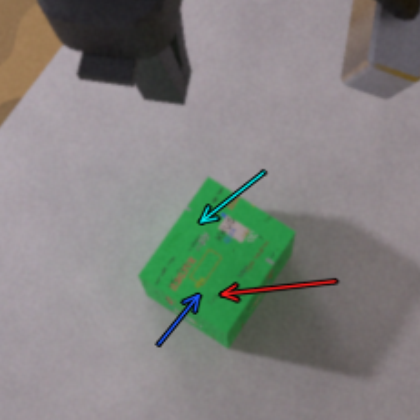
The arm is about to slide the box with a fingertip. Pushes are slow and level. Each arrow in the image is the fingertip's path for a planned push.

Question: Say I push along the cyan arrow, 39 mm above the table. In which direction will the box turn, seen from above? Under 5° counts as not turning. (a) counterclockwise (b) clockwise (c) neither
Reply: a
